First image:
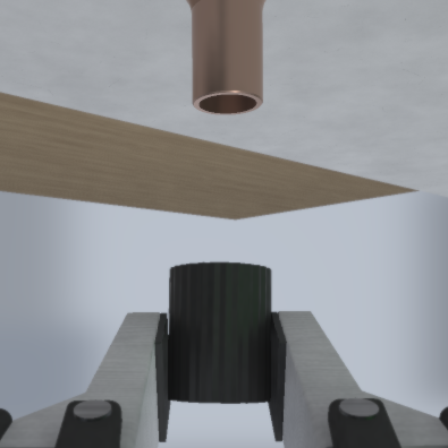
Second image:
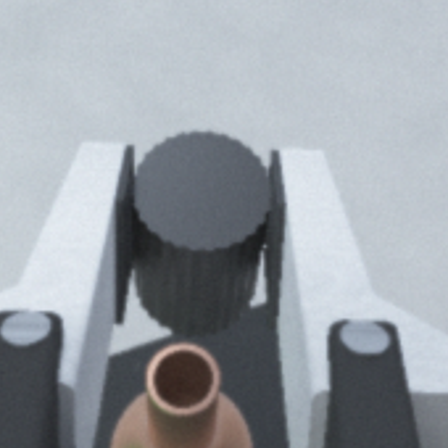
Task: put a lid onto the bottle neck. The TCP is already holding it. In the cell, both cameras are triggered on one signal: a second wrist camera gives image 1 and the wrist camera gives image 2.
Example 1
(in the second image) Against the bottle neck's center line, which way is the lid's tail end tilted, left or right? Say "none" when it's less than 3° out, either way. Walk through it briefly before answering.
Leading end at (195, 276)
20 mm back along its center line: (200, 206)
If it were straight, that would be at (198, 195)
The difference has a component of 3.0 px right
At about 6.96 px/mm, that's 3.0 / 6.96 = 0.4 mm
Its tail end leans asin(0.4 / 20) = 1° that way, so its leading end points left
Answer: none
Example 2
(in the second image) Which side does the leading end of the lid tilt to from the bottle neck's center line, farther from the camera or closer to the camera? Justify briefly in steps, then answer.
If it were straight, the lid would be seen about 34° from end-on
It's seen about 28° from end-on
Its tail end leans 34 - 28 = 6° closer to the camera, so its leading end points farther from the camera
Answer: Farther
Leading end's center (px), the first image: (220, 270)
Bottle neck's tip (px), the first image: (227, 104)
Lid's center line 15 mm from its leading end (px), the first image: (219, 347)
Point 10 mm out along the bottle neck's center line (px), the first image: (228, 157)
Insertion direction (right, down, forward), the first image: [-0.01, -1.00, -0.04]
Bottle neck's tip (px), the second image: (183, 378)
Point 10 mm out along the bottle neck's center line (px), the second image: (183, 348)
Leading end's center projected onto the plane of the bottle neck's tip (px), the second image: (192, 378)
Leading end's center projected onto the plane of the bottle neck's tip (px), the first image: (219, 104)
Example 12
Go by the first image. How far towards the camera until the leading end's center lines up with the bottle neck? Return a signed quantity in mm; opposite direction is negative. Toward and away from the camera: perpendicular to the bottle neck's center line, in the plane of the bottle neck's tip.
-0.1
